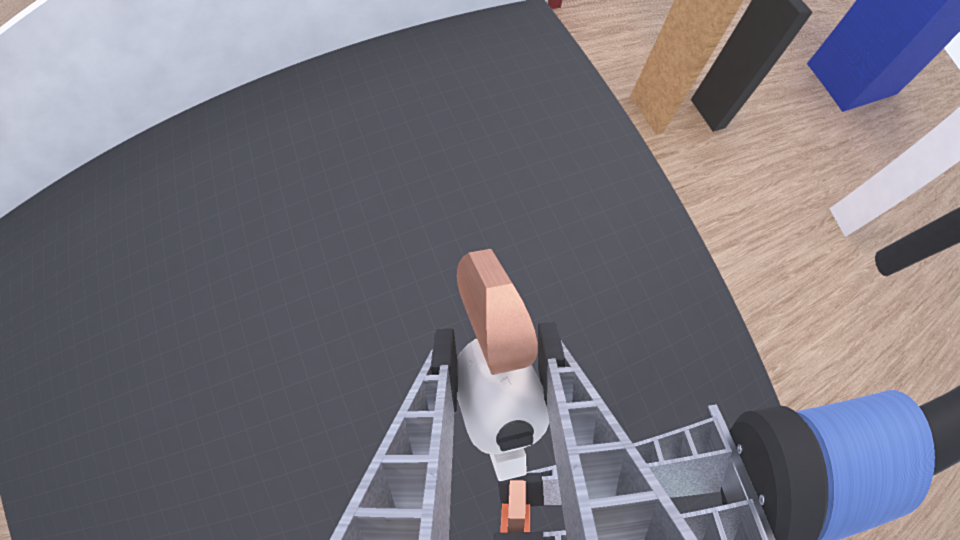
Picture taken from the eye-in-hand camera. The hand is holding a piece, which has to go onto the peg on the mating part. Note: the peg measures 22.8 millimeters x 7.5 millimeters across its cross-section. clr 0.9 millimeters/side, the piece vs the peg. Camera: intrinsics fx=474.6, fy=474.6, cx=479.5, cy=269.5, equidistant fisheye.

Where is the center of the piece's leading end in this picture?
(504, 454)
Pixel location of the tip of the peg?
(517, 498)
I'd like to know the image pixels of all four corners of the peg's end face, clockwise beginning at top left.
(509, 480), (525, 480), (525, 518), (508, 518)
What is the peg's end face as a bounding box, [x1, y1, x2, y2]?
[508, 480, 525, 518]
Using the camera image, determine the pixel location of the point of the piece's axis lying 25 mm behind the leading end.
(500, 413)
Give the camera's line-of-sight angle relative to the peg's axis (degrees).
38
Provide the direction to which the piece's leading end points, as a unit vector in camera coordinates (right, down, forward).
[0.08, 0.88, 0.47]
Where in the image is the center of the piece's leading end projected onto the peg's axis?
(520, 456)
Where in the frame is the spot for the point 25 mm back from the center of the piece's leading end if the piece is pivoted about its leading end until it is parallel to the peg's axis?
(505, 410)
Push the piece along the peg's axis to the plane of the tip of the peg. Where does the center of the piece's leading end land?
(502, 497)
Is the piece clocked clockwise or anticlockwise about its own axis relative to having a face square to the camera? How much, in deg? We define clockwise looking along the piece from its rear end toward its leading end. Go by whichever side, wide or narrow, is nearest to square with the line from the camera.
12° anticlockwise
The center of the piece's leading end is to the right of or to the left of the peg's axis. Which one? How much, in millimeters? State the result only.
6.7 mm left
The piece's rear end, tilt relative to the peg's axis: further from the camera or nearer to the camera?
Nearer
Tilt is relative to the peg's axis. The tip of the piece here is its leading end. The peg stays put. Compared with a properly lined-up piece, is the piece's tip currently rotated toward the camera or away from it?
The tip is rotated 4° away from the camera.
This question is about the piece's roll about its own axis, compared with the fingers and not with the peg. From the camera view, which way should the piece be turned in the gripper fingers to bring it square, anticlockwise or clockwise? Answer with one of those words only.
clockwise
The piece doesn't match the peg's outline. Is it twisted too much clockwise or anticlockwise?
anticlockwise
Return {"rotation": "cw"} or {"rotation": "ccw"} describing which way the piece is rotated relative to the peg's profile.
{"rotation": "ccw"}
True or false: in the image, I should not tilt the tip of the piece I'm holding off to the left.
False
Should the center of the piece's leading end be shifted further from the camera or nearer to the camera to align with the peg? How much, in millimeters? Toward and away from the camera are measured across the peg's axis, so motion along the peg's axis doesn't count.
0.8 mm nearer
